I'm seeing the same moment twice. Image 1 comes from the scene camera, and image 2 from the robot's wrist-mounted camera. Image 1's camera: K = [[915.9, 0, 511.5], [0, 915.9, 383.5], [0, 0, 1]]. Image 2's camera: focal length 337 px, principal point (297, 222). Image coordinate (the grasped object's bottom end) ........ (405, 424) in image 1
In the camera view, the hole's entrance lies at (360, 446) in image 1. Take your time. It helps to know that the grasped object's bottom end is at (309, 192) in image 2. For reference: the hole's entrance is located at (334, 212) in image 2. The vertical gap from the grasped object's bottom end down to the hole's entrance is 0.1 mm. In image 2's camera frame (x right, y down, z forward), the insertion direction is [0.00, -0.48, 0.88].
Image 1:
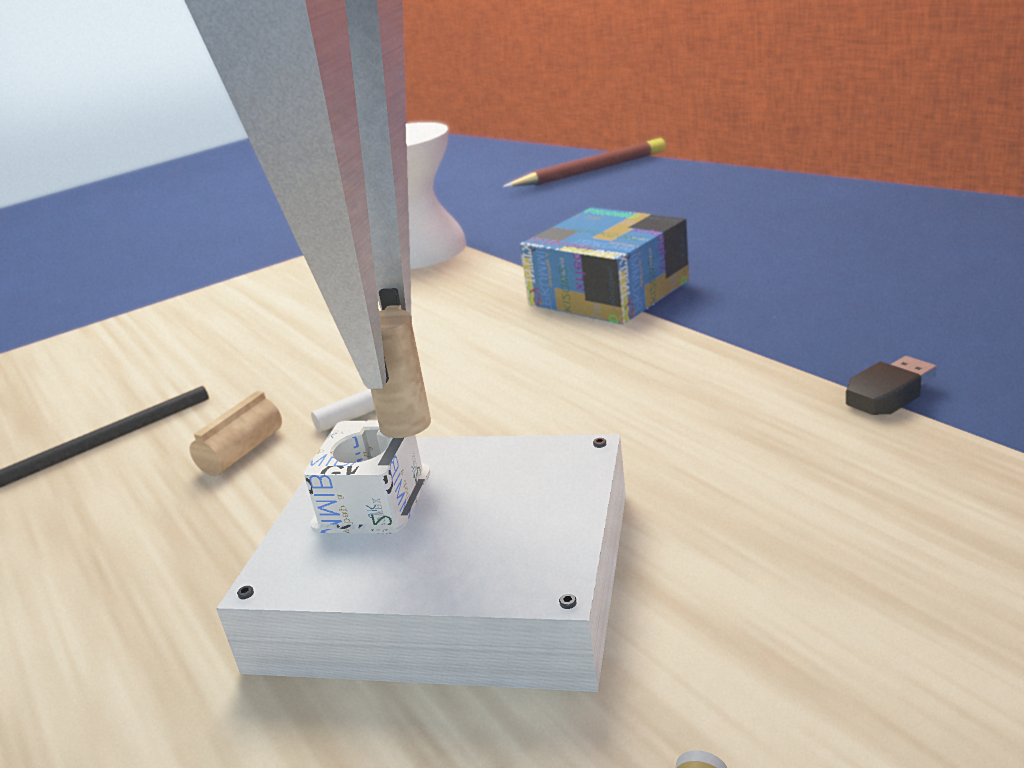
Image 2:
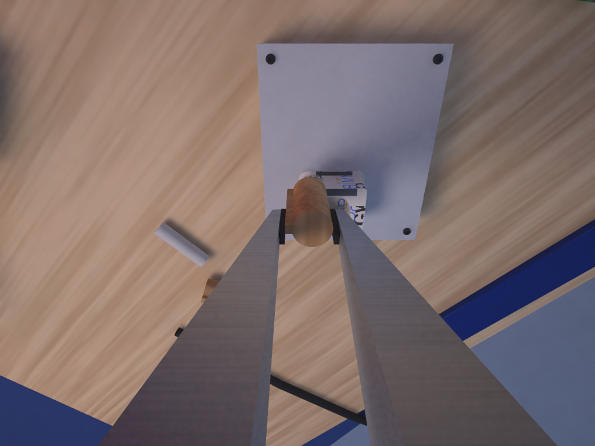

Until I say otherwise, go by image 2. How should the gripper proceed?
Move the grasped object 9.4 mm right and 11.6 mm away from the camera. Then slide it straight in.
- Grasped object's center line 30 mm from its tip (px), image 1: (384, 328)
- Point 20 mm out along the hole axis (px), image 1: (344, 382)
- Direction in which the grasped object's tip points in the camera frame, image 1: [0.13, 0.88, 0.46]
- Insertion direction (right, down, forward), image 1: [0.13, 0.88, 0.46]
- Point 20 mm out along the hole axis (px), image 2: (338, 235)
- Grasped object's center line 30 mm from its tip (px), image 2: (312, 226)
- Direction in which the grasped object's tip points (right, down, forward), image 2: [0.00, -0.48, 0.88]
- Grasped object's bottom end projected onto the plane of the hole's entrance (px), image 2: (309, 192)
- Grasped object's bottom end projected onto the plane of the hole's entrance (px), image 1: (405, 424)
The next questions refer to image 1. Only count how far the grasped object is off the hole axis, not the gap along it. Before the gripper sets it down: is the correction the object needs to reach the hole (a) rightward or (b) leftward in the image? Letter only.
b
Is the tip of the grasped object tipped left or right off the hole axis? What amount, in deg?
0°
